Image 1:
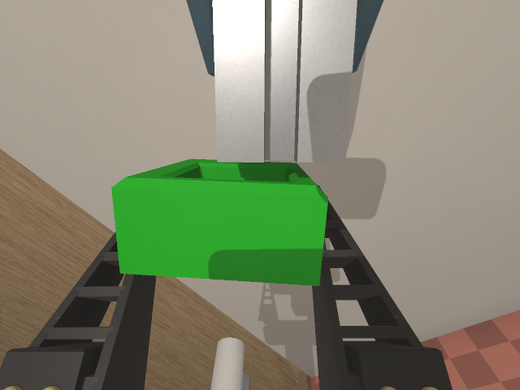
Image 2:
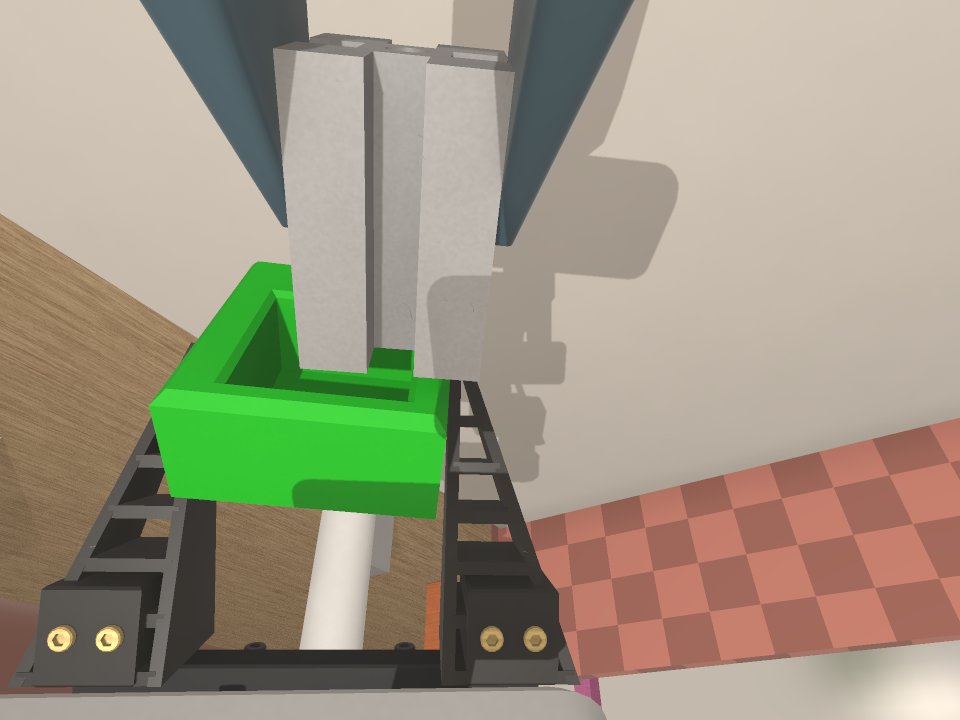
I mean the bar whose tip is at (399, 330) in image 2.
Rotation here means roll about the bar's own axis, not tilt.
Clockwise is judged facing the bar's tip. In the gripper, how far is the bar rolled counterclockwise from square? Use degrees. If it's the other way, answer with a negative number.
0

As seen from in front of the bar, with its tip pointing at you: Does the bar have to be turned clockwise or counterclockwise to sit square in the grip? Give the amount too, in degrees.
0°

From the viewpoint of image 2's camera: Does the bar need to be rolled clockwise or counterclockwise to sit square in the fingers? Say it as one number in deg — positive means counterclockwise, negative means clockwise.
0
